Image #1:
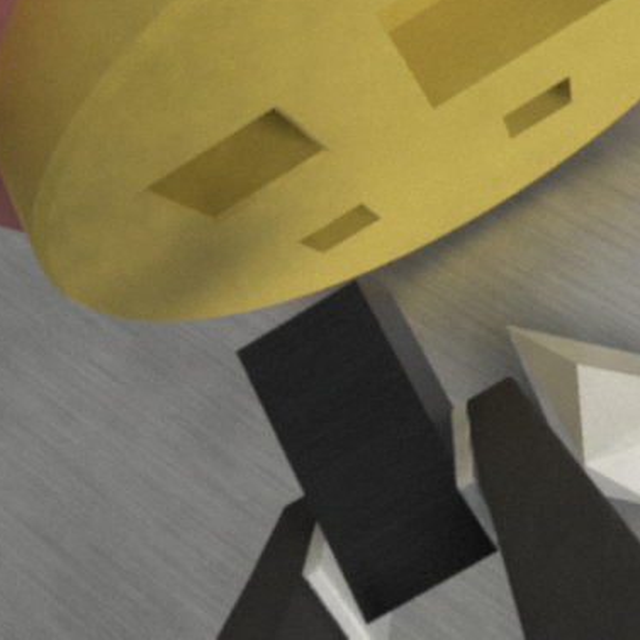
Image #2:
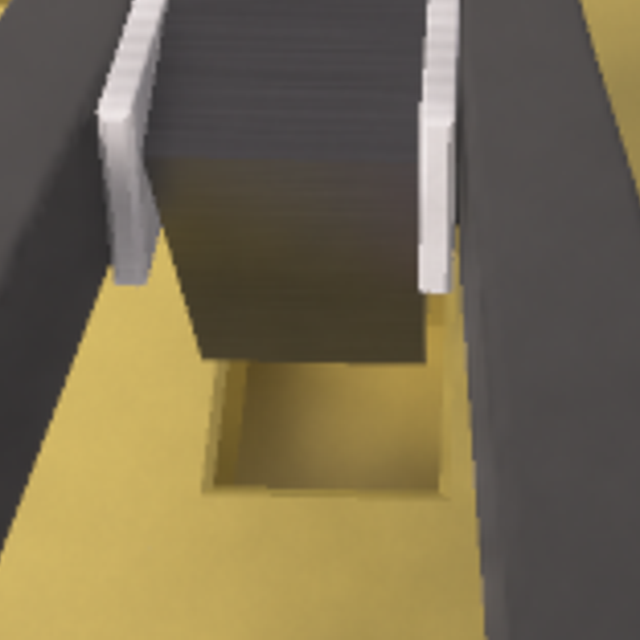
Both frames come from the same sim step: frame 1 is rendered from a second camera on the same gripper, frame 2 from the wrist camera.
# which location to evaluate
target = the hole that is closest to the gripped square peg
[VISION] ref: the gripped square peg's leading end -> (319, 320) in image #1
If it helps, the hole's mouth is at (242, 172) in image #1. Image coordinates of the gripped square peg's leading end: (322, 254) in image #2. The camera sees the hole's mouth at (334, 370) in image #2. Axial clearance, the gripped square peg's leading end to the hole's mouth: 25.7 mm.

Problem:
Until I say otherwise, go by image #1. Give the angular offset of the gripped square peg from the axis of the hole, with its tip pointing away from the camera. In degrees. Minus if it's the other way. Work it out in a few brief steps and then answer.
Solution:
If it were straight, the gripped square peg would be seen about 77° from end-on
It's seen about 77° from end-on
Its back end leans 77 - 77 = 0°
Answer: 0
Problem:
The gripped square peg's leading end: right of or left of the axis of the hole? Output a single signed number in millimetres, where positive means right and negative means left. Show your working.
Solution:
Tip at (319, 320), hole at (242, 172)
Gap along the axis ≈ 25.7 mm
Pushed straight in, it lands at (244, 174)
Its miss has a component of 1.0 px right
Scale that way ≈ 6.67 px/mm
Offset = 1.0 / 6.67 = 0.1 mm
Answer: +0.1
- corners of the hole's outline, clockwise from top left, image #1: (143, 193), (274, 111), (326, 154), (216, 222)
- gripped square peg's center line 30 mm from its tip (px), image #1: (418, 512)
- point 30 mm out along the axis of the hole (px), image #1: (331, 345)
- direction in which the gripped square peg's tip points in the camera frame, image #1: [-0.48, -0.84, 0.25]
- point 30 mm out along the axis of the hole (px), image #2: (317, 246)
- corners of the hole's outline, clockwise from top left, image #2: (238, 261), (446, 266), (439, 489), (211, 483)
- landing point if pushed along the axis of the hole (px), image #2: (336, 358)
